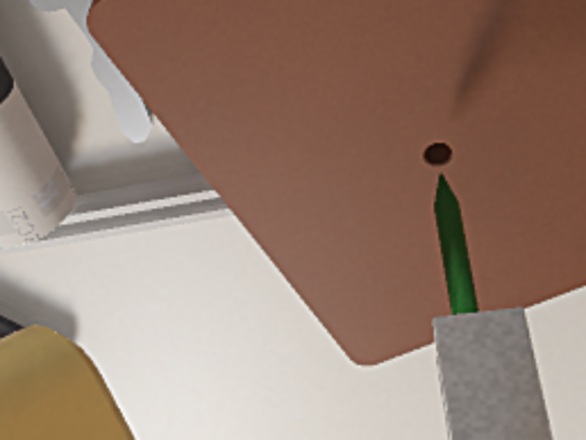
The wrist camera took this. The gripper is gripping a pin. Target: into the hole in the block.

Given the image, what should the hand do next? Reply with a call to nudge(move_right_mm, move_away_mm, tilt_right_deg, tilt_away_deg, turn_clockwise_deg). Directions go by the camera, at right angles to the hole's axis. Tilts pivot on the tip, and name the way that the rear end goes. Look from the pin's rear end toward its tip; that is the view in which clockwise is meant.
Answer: nudge(0.1, -0.1, 1, -20, 0)

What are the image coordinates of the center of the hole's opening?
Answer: (438, 154)

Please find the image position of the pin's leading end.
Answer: (441, 174)

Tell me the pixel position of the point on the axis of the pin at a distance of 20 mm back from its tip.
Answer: (462, 294)

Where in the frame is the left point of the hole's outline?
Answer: (424, 157)

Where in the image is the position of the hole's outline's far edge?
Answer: (440, 165)

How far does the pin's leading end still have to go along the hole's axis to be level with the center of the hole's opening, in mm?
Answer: 5.1 mm

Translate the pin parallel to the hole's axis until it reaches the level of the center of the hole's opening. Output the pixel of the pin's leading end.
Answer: (437, 155)
